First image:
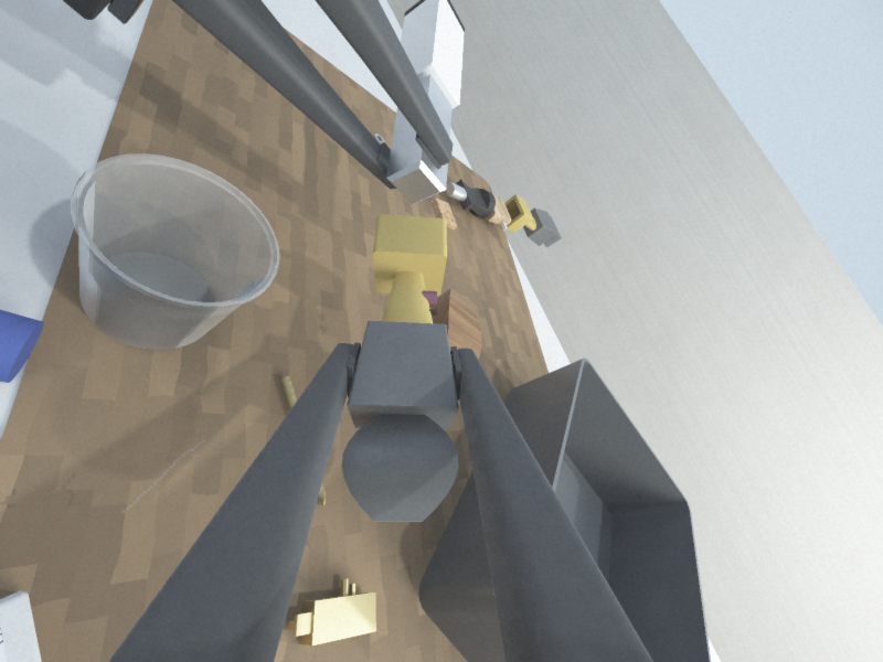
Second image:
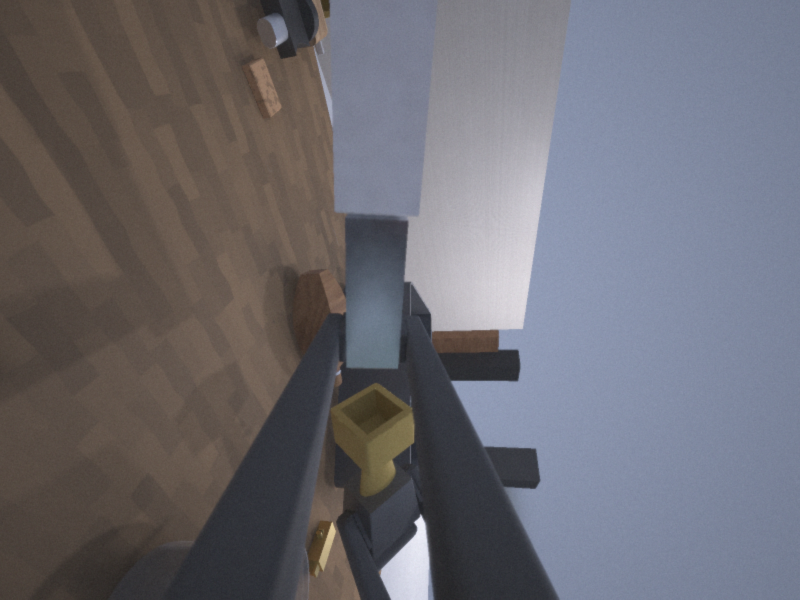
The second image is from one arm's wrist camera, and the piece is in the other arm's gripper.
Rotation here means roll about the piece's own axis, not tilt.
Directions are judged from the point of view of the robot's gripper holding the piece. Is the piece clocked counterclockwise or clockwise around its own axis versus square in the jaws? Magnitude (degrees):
0°

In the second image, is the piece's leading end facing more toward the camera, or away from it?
Toward

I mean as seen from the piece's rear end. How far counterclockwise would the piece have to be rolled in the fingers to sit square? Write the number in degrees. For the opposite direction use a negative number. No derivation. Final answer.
0
